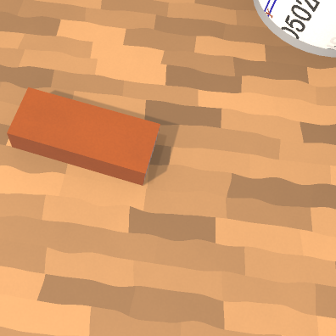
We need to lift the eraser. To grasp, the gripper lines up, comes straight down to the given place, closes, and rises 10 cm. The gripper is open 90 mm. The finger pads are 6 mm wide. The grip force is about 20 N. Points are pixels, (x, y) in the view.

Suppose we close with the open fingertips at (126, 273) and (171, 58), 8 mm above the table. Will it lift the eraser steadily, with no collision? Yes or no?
Yes
